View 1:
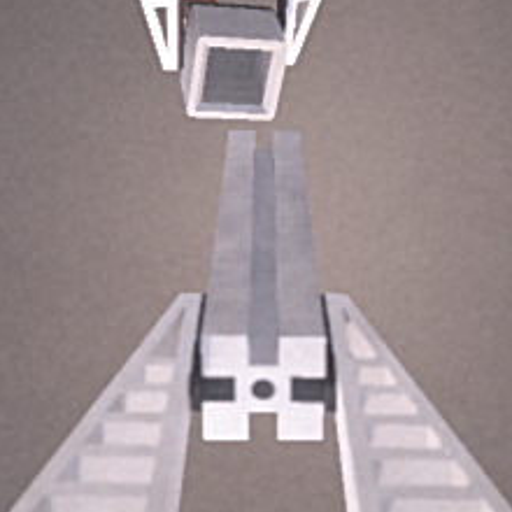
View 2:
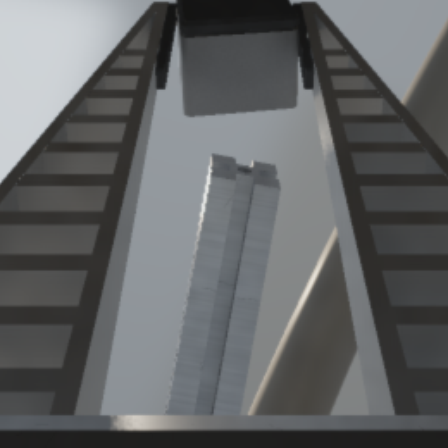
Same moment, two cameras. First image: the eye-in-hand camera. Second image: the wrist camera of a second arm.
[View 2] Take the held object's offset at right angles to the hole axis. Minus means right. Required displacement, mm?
2.5 mm
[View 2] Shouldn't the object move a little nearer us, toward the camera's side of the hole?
Yes
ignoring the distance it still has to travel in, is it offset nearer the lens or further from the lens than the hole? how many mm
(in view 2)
further from the lens, 8.5 mm
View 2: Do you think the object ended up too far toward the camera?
No
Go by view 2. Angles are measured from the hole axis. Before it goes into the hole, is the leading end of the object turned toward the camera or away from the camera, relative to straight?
away
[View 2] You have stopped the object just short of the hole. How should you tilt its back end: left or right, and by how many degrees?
Right, 11°
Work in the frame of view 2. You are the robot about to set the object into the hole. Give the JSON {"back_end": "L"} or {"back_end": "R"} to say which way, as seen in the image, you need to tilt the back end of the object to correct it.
{"back_end": "R"}
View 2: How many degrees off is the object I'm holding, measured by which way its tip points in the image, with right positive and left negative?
11°
